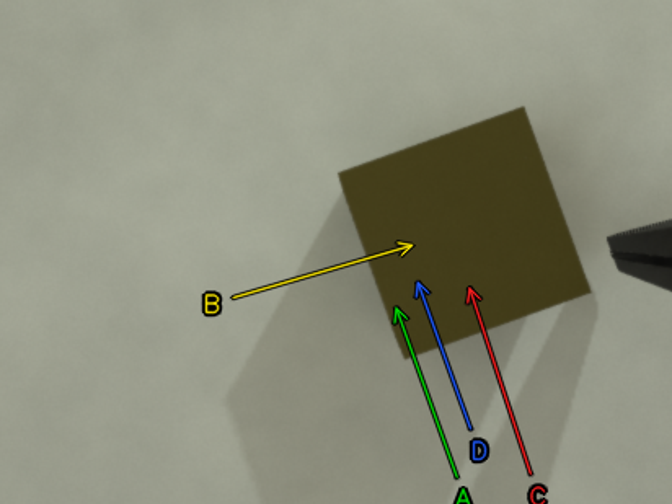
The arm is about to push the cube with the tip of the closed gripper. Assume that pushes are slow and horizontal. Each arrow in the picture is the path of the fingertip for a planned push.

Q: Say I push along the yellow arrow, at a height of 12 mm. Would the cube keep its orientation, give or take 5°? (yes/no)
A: yes
